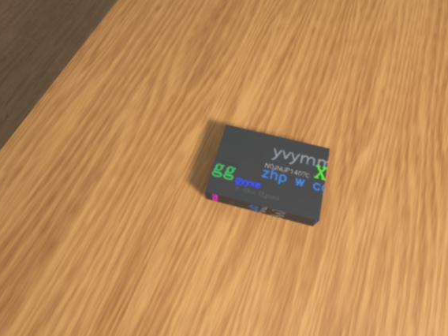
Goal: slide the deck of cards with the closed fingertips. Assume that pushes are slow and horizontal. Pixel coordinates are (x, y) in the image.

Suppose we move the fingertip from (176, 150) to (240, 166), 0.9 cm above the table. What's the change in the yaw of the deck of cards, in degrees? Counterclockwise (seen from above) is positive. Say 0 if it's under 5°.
0

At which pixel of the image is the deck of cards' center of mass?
(268, 173)
